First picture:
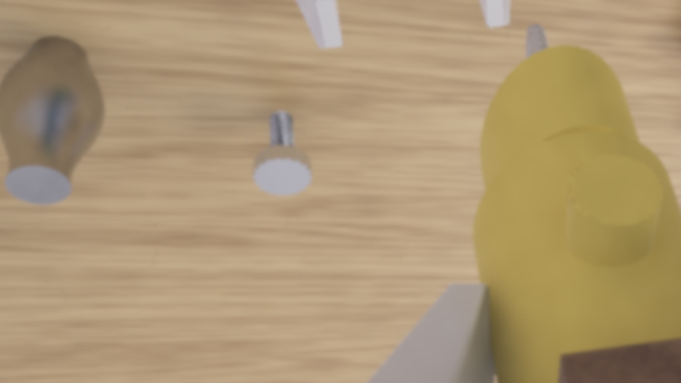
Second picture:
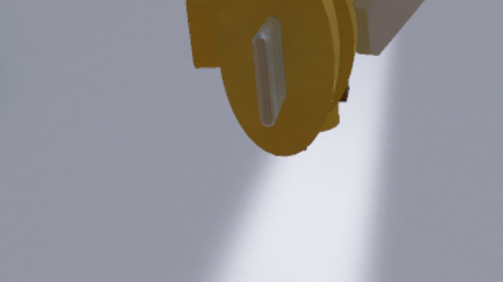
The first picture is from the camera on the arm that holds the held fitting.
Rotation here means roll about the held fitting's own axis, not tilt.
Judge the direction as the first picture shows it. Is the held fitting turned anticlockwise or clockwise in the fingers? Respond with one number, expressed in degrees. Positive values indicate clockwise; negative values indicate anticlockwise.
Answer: 6
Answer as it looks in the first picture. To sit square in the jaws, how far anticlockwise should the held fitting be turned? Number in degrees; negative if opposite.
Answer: 6
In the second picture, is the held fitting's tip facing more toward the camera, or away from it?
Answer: toward
